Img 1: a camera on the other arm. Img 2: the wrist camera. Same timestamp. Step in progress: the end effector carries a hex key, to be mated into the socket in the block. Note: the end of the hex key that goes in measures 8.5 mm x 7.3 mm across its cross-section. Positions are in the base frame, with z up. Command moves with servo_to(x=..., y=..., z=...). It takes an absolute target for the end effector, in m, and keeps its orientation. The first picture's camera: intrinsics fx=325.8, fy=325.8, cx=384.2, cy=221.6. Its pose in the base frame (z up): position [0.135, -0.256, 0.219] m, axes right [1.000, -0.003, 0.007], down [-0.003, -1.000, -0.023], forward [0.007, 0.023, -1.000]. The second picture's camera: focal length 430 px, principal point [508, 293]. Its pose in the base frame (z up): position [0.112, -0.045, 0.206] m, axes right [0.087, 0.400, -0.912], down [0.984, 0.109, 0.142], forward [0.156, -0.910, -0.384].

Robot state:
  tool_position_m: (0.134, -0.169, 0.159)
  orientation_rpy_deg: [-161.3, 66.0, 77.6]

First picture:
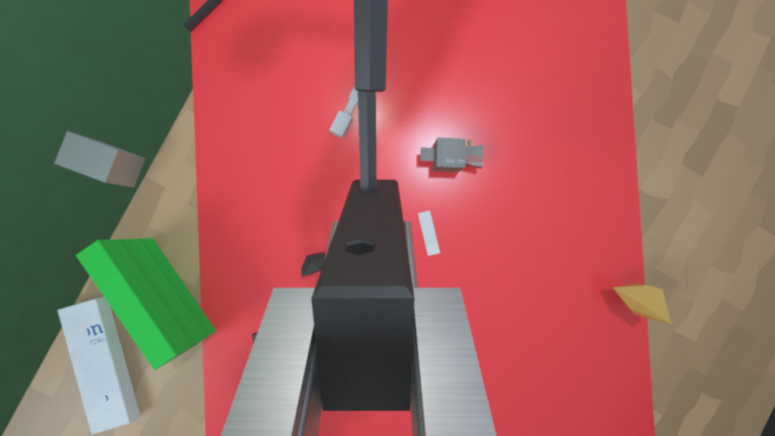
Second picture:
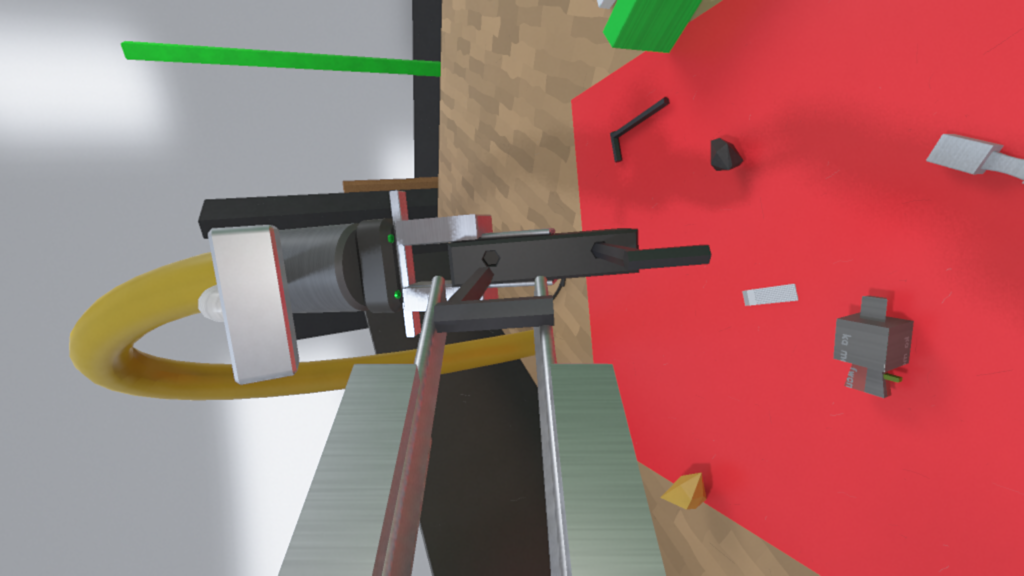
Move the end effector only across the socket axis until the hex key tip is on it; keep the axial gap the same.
servo_to(x=0.130, y=-0.168, z=0.158)

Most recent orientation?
[-161.3, 66.0, 77.6]

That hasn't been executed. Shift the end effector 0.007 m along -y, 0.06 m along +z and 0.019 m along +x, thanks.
servo_to(x=0.153, y=-0.176, z=0.219)
